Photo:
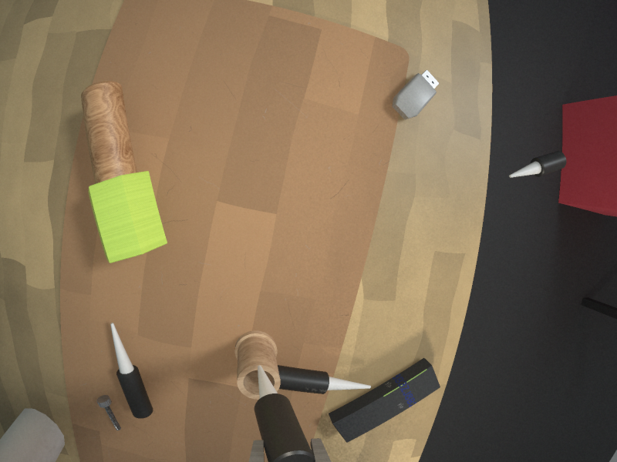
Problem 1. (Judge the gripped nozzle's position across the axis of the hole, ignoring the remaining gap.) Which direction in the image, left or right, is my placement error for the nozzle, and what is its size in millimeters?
Right, 1 mm
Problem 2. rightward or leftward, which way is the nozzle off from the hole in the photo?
rightward
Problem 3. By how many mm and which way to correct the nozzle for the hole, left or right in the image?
1 mm left
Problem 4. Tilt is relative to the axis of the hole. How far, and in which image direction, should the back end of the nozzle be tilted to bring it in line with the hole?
6° to the left
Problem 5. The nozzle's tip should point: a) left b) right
b
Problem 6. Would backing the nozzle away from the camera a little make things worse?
No
